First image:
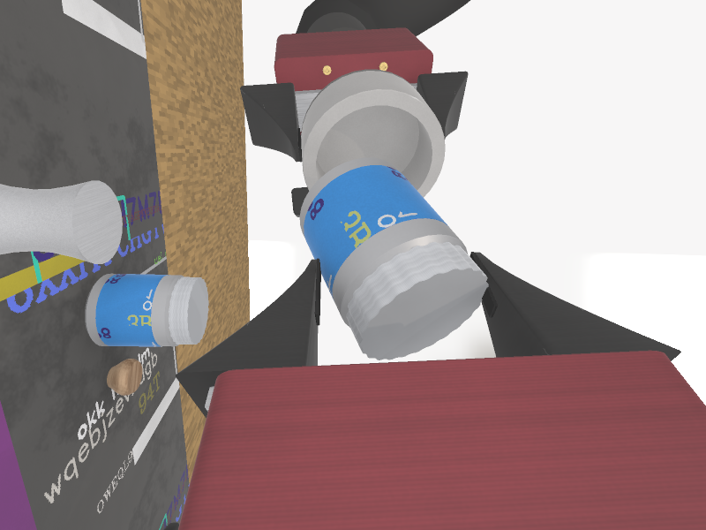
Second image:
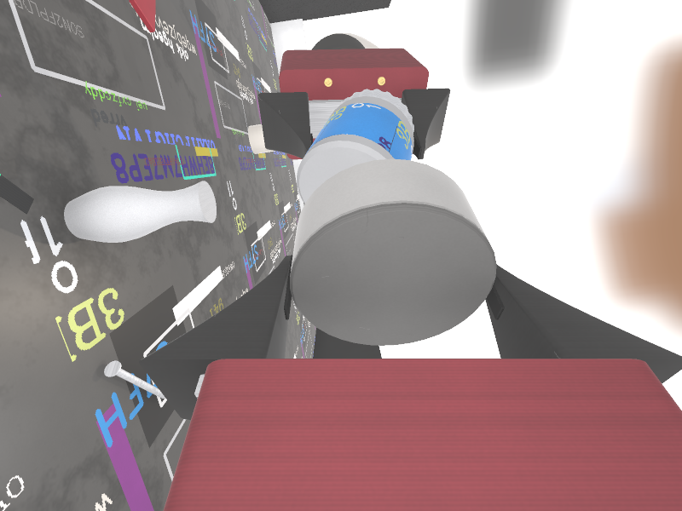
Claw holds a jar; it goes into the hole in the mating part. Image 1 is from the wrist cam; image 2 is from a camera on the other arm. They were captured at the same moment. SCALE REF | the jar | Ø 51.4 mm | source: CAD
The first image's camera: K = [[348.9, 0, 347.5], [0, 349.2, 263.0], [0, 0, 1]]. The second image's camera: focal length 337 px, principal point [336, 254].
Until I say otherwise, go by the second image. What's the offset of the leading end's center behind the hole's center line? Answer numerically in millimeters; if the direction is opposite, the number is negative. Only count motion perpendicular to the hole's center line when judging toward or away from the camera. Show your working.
The second image: leading end at [346, 193], hole at [382, 237]
The first image: leading end at [353, 207], hole at [374, 165]
Let g be the gap along the axis, d the offset away from the second image's camera, and s the offset to the right in the second image
s ≈ -13.8 mm
In the second image it looks 23.2 mm out along the axis: 0.65 g - 0.76 d - 0.06 s = 23.2
In the first image it looks -15.2 mm across the axis (right is positive): 0.45 d + 0.9 s = -15.2
Solving: g = 27.2 mm, d = -6.2 mm
Final answer: -6.2
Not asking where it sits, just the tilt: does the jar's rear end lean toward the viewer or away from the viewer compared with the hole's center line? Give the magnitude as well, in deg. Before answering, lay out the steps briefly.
Leading end at [346, 193]
50 mm back along its center line: [368, 142]
If it were straight, that would be at [344, 146]
The difference has a component of 2.3 px toward the viewer
At about 1.65 px/mm, that's 2.3 / 1.65 = 1.4 mm
Its rear end leans asin(1.4 / 50) = 2° that way, so its leading end points away from the viewer
Final answer: Toward, 2°
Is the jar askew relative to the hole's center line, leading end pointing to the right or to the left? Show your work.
Leading end at [346, 193]
50 mm back along its center line: [368, 142]
If it were straight, that would be at [344, 146]
The difference has a component of 23.6 px to the right
At about 1.75 px/mm, that's 23.6 / 1.75 = 13.5 mm
Its rear end leans asin(13.5 / 50) = 16° that way, so its leading end points to the left
Final answer: Left
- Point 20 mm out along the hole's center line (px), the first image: [382, 187]
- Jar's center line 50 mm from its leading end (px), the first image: [405, 288]
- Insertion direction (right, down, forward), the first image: [-0.12, -0.70, 0.70]
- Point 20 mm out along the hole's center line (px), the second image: [378, 210]
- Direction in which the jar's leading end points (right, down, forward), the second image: [-0.26, 0.70, -0.66]
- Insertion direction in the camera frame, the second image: [0.00, 0.68, -0.74]
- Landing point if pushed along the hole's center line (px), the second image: [348, 230]
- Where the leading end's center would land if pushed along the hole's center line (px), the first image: [346, 175]
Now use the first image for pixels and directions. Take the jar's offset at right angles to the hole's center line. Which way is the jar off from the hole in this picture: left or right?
left
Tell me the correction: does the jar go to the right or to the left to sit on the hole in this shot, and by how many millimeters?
To the right, 15.2 millimeters
